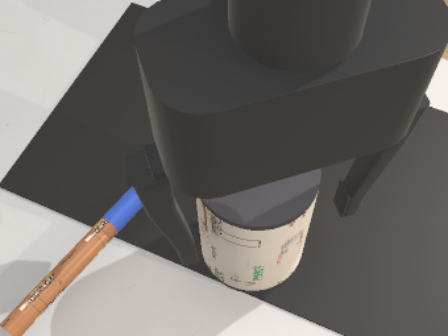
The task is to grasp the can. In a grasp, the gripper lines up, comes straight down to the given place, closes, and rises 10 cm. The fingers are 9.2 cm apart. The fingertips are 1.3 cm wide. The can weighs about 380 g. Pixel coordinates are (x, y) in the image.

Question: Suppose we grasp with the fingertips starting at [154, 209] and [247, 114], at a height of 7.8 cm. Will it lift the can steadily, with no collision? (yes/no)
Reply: no
